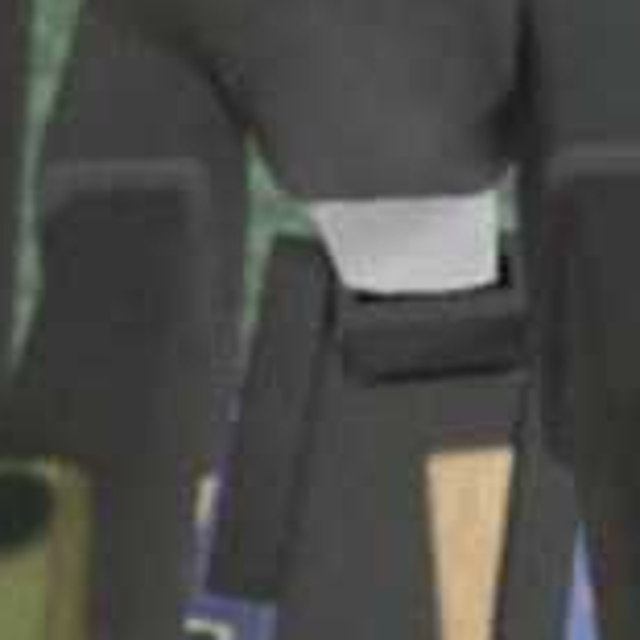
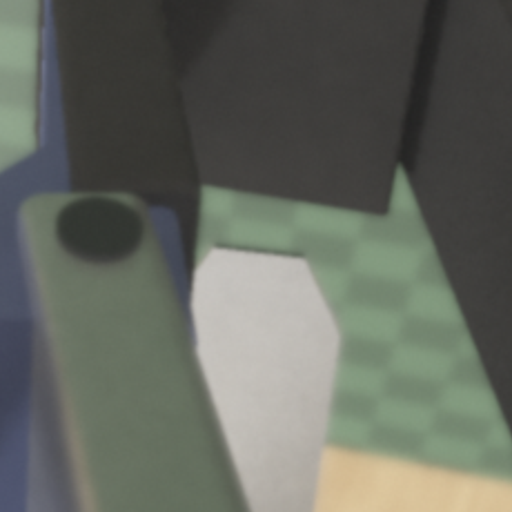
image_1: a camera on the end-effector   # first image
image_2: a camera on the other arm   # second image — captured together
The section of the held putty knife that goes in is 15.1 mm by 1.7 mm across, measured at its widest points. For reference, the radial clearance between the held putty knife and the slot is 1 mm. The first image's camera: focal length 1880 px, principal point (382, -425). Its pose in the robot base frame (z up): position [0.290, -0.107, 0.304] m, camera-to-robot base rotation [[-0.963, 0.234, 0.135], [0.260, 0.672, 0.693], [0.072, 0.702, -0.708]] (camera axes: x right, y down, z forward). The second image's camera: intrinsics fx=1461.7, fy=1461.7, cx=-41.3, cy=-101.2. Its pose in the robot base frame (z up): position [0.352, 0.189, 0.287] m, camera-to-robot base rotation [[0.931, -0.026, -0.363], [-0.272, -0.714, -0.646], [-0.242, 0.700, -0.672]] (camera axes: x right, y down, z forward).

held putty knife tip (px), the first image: (423, 286)
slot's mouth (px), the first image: (432, 278)
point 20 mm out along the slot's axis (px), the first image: (431, 245)
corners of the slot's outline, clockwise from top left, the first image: (352, 268), (509, 252), (513, 288), (355, 304)
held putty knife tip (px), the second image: (258, 250)
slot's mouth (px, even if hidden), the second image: (256, 165)
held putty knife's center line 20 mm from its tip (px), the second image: (242, 413)
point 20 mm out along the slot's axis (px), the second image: (234, 337)
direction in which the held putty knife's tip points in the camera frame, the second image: [-0.02, -0.87, -0.49]
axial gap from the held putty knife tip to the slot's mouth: 7 mm
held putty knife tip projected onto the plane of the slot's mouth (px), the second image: (267, 182)
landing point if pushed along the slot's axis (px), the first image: (424, 297)

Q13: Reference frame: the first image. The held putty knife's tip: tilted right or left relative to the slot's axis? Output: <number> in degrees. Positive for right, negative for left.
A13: 1

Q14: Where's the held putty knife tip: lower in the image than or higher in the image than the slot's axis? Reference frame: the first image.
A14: lower

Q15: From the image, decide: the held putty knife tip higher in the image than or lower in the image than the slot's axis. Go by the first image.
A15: lower

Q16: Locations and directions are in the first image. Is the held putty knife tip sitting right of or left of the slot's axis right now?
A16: left

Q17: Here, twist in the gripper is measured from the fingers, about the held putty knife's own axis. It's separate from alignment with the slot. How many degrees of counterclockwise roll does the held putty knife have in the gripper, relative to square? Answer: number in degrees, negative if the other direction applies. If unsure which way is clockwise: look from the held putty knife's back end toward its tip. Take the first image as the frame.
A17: 0

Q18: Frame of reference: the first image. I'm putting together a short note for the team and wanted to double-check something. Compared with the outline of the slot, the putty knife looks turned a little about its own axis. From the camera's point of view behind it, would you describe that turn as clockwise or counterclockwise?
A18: Clockwise
